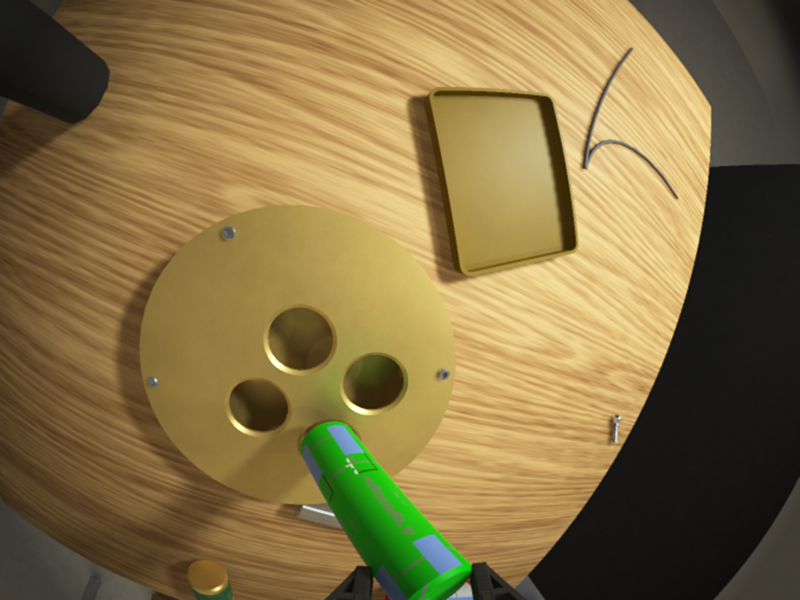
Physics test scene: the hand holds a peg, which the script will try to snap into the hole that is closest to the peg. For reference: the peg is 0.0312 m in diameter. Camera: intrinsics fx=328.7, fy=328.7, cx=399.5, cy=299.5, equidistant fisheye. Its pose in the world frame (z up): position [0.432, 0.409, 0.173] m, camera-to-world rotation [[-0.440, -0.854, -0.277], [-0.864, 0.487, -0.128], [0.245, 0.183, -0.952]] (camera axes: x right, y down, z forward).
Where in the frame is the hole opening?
[329, 445]

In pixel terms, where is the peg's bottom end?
[326, 442]

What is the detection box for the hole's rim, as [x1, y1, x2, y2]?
[300, 421, 358, 467]

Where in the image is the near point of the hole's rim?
[327, 421]

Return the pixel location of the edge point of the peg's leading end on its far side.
[327, 460]

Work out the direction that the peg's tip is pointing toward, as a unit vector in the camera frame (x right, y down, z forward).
[-0.53, -0.26, 0.81]

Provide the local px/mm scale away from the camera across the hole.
1.3

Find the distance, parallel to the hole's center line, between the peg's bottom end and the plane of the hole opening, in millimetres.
12 mm

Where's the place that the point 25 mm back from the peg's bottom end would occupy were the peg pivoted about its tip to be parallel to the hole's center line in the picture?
[329, 471]

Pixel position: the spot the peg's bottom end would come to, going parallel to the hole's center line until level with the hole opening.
[325, 430]

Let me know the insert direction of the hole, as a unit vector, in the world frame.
[0.00, 0.00, -1.00]

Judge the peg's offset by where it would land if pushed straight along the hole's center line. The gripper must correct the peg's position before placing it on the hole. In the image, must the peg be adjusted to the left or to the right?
To the right

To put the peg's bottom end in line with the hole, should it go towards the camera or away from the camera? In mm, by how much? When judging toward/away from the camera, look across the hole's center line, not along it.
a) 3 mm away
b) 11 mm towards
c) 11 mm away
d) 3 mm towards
c

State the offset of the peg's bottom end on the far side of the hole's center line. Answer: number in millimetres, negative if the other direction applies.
-11

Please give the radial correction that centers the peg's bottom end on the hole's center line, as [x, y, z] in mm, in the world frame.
[-10.5, 3.8, 0.0]

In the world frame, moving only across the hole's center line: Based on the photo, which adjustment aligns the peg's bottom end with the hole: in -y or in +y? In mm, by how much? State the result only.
4 mm +y

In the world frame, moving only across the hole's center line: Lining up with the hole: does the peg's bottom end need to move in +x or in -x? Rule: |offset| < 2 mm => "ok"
-x

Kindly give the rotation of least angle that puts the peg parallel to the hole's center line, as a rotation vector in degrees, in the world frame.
[-14, 13, 0]

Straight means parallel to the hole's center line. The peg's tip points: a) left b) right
a

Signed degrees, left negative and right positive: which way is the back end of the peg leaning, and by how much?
+18°

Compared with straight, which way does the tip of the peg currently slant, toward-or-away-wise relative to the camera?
Toward the camera
